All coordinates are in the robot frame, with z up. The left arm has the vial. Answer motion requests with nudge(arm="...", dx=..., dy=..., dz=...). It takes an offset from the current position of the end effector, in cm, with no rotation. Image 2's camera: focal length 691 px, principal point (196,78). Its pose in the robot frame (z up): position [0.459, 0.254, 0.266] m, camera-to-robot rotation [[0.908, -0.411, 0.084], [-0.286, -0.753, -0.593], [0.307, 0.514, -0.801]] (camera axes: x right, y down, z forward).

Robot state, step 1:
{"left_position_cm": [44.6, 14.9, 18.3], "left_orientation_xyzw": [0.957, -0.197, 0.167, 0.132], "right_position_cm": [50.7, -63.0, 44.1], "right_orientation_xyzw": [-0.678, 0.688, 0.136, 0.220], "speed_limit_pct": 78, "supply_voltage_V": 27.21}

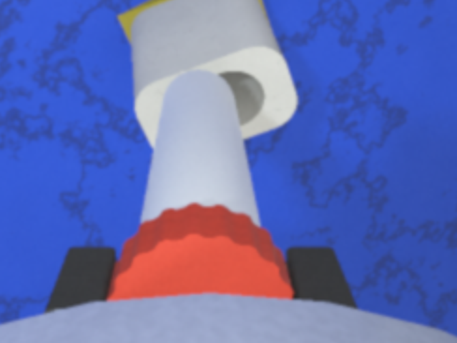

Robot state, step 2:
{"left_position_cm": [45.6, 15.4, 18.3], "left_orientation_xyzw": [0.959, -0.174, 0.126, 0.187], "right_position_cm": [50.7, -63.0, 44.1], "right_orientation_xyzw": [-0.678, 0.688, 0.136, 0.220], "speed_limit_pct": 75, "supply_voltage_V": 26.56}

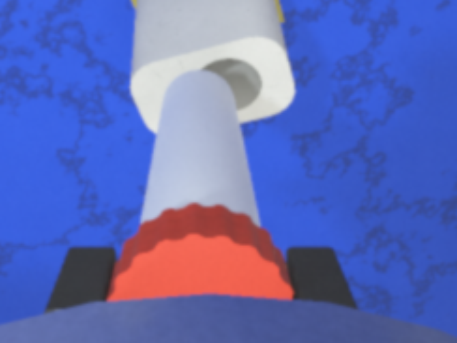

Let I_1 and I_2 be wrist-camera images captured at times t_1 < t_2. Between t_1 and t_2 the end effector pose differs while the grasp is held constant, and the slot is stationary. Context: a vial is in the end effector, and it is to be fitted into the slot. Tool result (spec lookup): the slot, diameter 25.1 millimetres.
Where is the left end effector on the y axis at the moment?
15.4
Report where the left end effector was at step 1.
[44.6, 14.9, 18.3]
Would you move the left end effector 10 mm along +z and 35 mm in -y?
nudge(arm="left", dx=0.0, dy=-3.5, dz=1.0)
